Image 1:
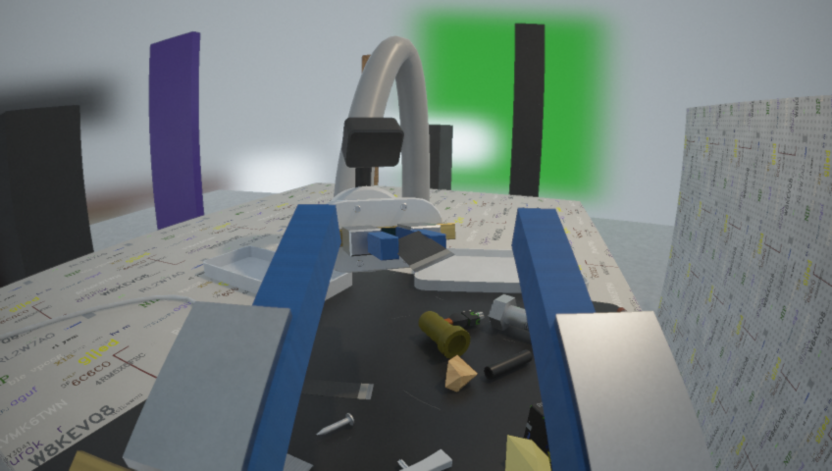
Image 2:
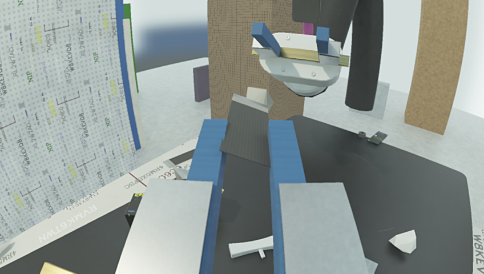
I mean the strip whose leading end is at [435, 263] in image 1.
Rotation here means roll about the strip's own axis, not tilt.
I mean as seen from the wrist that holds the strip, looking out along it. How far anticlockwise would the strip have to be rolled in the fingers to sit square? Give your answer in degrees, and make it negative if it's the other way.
20
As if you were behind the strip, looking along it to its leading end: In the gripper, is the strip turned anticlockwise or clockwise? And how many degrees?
clockwise, 20°
